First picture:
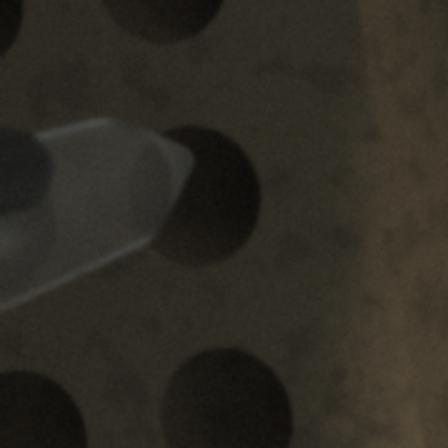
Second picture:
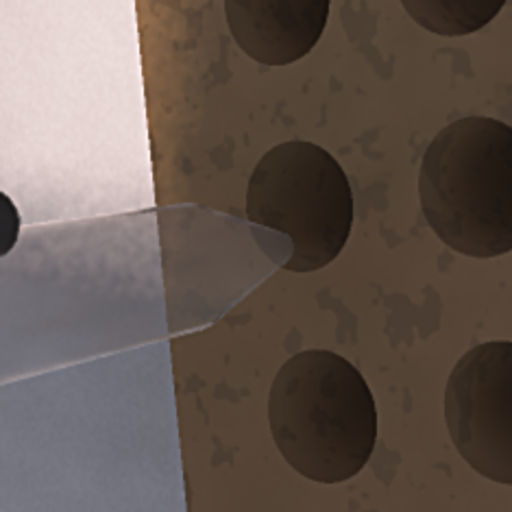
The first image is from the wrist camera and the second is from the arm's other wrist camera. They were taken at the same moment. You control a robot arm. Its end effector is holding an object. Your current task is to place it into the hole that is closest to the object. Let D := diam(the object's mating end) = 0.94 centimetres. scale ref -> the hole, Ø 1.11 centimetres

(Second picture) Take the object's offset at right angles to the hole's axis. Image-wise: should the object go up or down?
Up
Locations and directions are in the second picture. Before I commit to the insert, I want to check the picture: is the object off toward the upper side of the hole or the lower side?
It's off toward the lower side in the picture.
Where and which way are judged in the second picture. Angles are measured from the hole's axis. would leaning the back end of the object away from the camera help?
no
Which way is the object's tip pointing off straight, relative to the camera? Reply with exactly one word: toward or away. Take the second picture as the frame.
toward
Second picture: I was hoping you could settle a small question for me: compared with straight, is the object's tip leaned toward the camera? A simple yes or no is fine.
Yes
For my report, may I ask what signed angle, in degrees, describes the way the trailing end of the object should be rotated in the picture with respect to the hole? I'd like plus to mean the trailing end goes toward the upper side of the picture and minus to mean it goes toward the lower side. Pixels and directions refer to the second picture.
-3°
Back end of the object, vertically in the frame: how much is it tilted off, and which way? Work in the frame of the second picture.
3°, up
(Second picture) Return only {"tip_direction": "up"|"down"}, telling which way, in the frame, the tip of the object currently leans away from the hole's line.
{"tip_direction": "down"}
